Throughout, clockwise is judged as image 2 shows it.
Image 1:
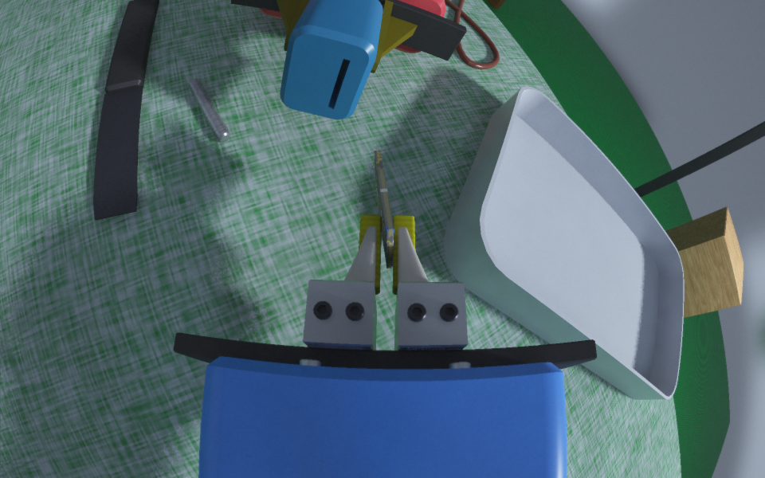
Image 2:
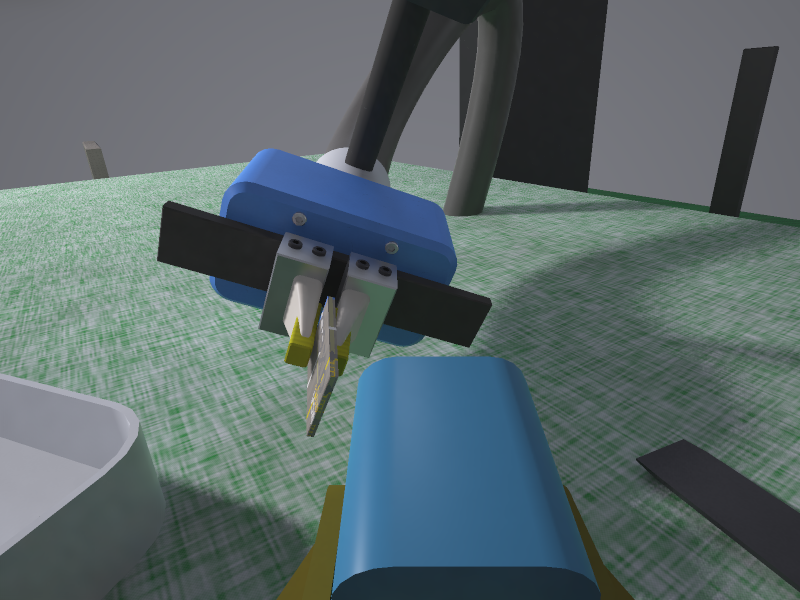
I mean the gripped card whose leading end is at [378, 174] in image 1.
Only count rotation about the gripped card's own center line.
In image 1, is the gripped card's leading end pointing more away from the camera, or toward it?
away

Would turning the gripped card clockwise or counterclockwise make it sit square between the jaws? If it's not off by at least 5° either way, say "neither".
neither

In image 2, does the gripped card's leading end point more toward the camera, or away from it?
toward
